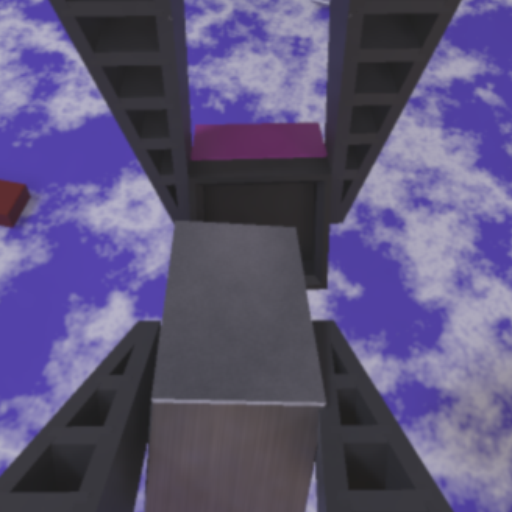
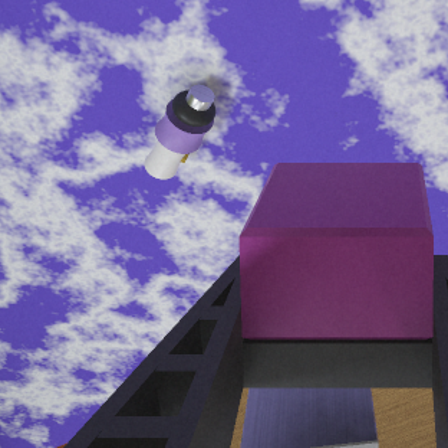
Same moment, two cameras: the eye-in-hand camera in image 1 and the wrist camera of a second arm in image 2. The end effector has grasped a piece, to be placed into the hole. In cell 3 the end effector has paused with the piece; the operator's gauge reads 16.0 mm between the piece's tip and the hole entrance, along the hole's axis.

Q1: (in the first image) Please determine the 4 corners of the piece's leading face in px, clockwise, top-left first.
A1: [175, 219], [295, 226], [281, 322], [167, 318]
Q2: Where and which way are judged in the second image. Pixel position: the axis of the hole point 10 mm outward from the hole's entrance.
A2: [344, 370]
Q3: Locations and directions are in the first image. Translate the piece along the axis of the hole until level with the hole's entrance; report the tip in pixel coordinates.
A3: [231, 233]
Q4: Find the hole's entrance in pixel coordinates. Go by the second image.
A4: [344, 328]
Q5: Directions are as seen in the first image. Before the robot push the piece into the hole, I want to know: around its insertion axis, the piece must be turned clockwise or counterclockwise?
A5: Counterclockwise
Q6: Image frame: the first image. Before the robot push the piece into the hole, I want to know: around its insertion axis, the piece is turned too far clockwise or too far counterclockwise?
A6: Too far clockwise
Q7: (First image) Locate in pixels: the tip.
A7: [230, 273]
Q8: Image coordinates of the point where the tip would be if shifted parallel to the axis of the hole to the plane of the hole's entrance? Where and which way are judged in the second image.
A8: [308, 332]
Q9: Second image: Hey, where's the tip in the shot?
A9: [309, 399]
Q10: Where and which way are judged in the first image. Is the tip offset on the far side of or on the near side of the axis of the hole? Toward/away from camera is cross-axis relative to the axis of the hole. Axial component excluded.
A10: Near side
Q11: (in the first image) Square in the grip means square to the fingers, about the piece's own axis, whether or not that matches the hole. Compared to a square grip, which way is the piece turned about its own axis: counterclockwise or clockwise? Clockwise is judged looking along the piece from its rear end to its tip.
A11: Clockwise
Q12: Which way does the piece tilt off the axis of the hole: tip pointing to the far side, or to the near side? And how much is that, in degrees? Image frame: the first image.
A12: Far side, 1°
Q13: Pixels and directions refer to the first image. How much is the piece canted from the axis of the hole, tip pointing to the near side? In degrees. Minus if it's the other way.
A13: -1
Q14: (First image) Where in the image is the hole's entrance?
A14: [260, 236]
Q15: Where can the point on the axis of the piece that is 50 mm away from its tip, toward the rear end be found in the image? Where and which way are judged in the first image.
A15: [231, 459]
